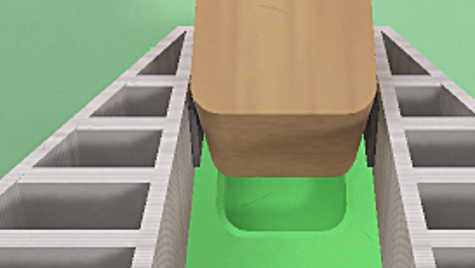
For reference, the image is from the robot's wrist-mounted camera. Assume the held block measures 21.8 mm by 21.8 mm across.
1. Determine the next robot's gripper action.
It's lined up and straight, so slide it straight in.
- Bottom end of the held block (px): [283, 103]
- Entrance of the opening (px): [285, 164]
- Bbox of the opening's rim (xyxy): [222, 103, 348, 229]
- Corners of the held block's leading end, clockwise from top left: [216, 37], [350, 37], [357, 177], [209, 177]
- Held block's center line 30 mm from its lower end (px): [283, 27]
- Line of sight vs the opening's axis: 14°
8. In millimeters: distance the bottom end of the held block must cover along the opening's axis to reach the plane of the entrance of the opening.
Can't tell exactly from nearly end-on: probably 36 to 53 mm. A look from the side would settle it.
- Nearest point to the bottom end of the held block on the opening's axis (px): [286, 102]
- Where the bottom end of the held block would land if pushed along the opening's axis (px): [282, 165]
